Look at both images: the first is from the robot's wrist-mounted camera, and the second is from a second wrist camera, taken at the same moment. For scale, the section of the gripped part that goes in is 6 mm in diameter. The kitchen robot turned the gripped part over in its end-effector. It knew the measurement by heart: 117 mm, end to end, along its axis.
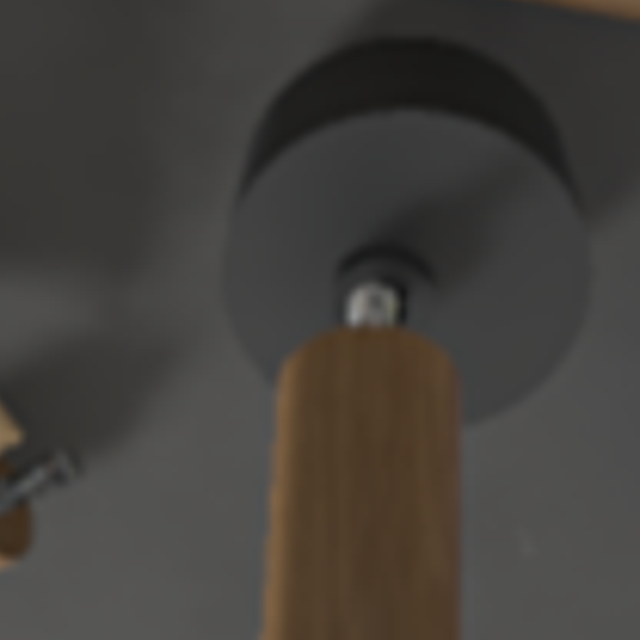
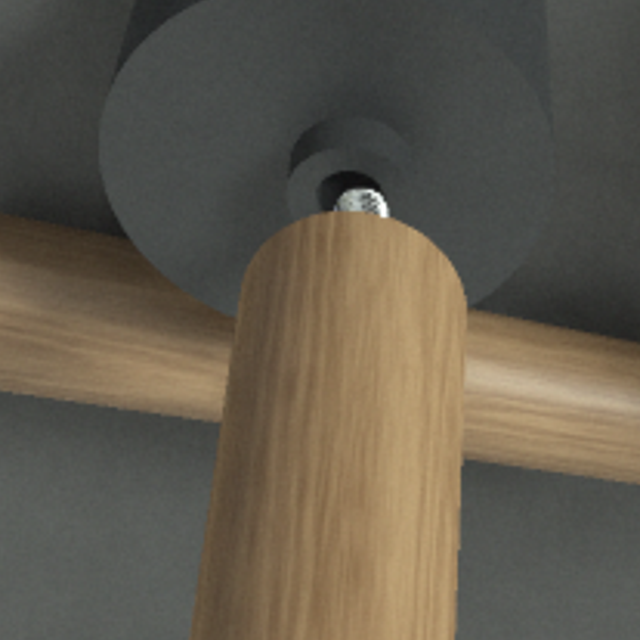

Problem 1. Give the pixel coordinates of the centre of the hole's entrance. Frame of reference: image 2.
(350, 198)
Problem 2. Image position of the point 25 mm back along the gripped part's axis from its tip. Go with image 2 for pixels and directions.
(348, 352)
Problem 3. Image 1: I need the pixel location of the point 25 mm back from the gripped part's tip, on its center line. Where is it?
(369, 431)
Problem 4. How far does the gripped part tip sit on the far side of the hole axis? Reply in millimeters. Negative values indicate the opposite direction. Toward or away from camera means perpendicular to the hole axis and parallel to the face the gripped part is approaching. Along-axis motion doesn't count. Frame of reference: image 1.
-1.0
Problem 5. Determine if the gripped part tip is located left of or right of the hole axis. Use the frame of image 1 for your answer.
Left
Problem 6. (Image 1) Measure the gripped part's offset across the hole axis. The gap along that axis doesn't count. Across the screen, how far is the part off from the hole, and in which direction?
1.3 mm to the left
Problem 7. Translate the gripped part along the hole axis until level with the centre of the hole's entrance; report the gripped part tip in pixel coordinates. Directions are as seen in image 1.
(373, 299)
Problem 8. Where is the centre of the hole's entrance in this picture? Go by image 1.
(383, 306)
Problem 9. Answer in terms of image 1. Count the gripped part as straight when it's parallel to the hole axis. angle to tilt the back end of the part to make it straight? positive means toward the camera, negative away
+9°
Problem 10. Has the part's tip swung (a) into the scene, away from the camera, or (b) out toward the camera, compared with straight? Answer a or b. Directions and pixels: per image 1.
b
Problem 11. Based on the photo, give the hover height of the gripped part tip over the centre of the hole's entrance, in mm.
0.6
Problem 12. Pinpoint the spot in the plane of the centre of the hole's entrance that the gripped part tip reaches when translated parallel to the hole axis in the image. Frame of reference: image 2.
(361, 206)
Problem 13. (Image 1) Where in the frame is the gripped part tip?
(373, 302)
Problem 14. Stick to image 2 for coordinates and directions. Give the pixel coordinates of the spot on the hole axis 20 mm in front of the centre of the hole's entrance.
(338, 333)
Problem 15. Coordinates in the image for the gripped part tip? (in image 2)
(361, 210)
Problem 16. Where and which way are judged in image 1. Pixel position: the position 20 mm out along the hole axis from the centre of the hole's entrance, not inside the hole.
(381, 387)
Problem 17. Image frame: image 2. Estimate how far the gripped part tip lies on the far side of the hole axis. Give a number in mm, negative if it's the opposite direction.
1.0
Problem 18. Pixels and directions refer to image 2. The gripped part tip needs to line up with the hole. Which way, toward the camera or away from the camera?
Toward
